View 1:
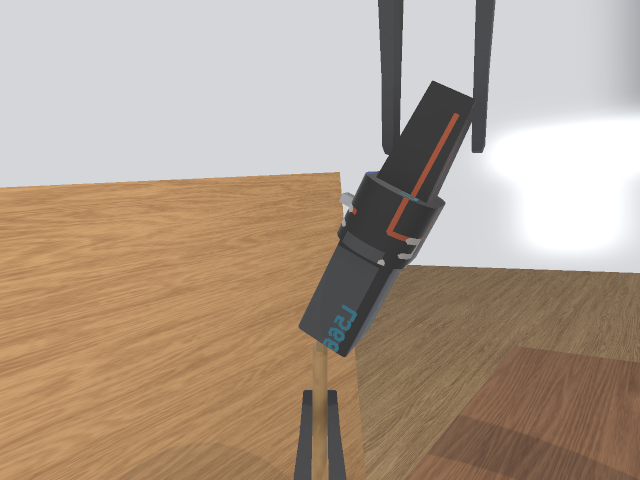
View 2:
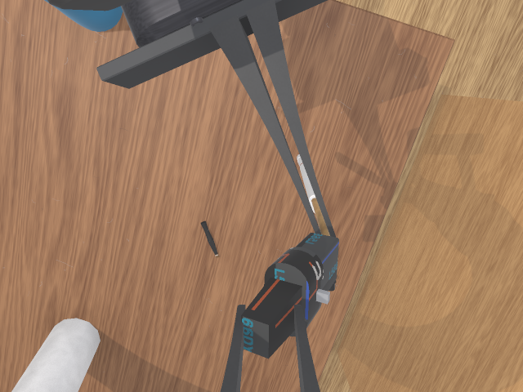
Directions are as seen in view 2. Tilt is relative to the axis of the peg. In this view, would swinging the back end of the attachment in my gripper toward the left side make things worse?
Yes

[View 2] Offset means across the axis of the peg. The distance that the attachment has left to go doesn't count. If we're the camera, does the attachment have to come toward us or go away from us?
away from us

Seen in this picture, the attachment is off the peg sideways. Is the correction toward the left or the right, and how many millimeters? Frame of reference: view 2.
Toward the right, 4 mm

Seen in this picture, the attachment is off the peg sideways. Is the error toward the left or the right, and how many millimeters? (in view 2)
Toward the left, 4 mm

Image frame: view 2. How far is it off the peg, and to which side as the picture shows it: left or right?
4 mm to the left

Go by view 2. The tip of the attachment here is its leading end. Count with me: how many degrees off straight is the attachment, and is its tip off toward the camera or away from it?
12.3 degrees, away from the camera.

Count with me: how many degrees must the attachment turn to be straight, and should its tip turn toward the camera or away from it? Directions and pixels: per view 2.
12.3 degrees, toward the camera.

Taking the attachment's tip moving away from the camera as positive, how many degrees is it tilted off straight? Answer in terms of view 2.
12.3°

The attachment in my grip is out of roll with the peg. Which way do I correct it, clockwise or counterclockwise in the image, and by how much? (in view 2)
Counterclockwise, by 21.4°.

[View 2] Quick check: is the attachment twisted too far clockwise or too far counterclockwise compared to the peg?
clockwise

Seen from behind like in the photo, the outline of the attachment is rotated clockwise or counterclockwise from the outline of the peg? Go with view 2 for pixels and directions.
clockwise
